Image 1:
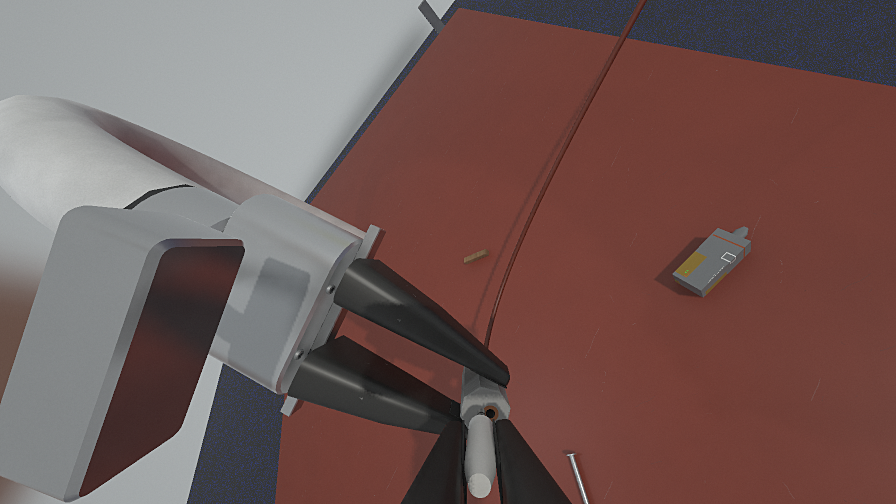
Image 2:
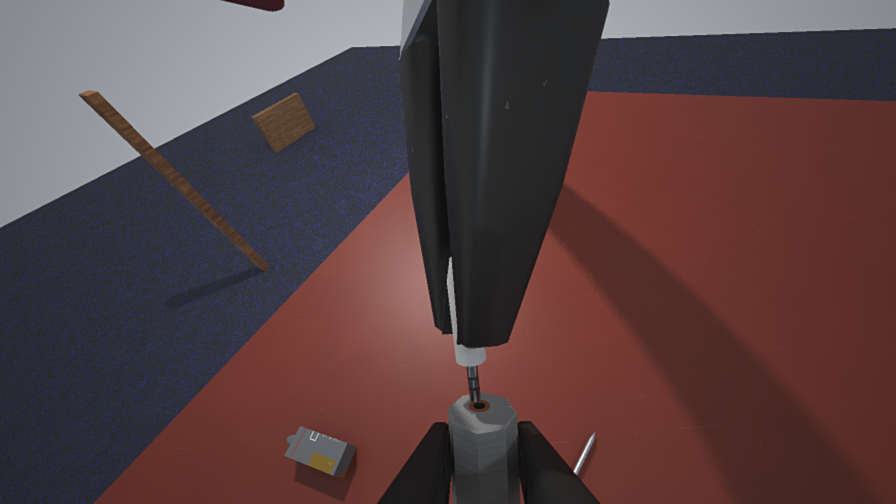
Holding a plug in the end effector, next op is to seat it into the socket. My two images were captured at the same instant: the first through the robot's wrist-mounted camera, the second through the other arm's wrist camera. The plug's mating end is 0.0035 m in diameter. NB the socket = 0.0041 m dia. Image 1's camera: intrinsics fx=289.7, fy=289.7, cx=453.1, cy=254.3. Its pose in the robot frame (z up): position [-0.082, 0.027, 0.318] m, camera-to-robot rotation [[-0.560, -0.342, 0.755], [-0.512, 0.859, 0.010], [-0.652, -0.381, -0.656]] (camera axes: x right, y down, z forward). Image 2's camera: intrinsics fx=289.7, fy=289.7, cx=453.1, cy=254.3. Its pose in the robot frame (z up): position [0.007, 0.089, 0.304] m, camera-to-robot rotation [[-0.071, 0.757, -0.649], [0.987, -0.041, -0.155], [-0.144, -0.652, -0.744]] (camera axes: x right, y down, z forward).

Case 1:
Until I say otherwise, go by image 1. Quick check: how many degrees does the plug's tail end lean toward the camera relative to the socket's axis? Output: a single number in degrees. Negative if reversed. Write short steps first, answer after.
If it were straight, the plug would be seen about 27° from end-on
It's seen about 22° from end-on
Its tail end leans 27 - 22 = 5° toward the camera, so its tip points away from the camera
Final answer: 5
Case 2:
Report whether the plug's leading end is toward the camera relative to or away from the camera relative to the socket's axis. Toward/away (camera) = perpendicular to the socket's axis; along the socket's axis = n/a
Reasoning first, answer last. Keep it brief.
Image 1: tip at [481, 411], socket at [490, 413]
Image 2: tip at [475, 399], socket at [479, 405]
Let g be the gap along the axis, d the offset away from image 1's camera, and s the offset to the right in image 1
s ≈ -3.7 mm
In image 1 it looks -1.0 mm out along the axis: 0.47 g + 0.88 d + 0.02 s = -1.0
In image 2 it looks 1.7 mm out along the axis: 0.86 g + 0.27 d + 0.43 s = 1.7
Solving: g = 5.0 mm, d = -3.7 mm
Final answer: Toward
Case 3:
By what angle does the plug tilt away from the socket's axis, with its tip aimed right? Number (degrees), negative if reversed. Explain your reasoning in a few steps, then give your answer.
Tip at [481, 411]
30 mm back along its center line: [480, 451]
If it were straight, that would be at [485, 460]
The difference has a component of 4.4 px left
At about 3.11 px/mm, that's 4.4 / 3.11 = 1.4 mm
Its tail end leans asin(1.4 / 30) = 3° that way, so its tip points right
Final answer: 3
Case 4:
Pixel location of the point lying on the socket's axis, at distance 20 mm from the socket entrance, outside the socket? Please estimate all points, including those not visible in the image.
[494, 442]
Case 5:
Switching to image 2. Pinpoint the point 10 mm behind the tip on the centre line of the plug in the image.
[472, 370]
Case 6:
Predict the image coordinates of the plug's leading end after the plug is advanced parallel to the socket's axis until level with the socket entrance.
[476, 414]
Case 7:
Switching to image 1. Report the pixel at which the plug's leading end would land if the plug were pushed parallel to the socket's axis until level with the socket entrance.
[481, 406]
